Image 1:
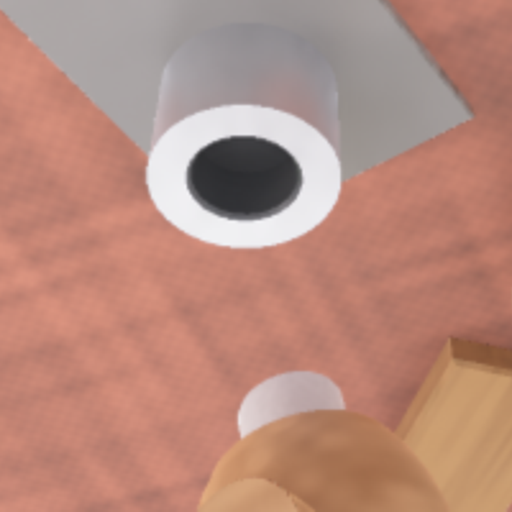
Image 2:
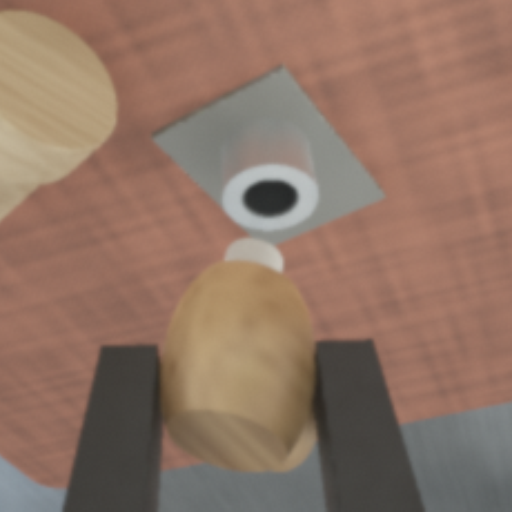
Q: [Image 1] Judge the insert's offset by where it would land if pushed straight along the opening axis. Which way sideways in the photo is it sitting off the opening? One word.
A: right

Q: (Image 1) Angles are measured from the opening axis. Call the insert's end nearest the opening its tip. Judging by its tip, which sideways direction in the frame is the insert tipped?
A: Left

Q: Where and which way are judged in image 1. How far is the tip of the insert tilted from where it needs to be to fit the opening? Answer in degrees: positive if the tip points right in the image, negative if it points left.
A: -11°

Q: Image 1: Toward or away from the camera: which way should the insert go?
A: Toward the camera

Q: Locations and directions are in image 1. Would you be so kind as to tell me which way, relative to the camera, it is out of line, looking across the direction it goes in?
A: Away from the camera
